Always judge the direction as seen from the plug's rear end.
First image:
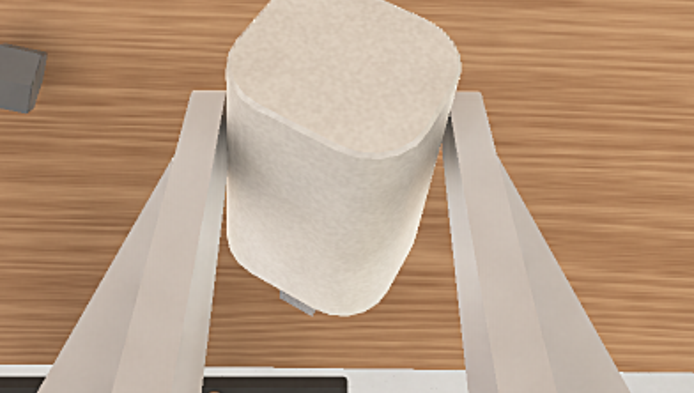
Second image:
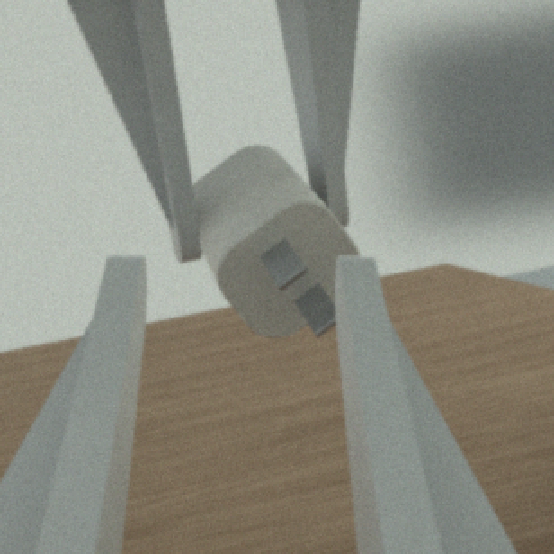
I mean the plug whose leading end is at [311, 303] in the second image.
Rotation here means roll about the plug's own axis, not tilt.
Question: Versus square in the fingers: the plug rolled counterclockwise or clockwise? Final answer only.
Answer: clockwise
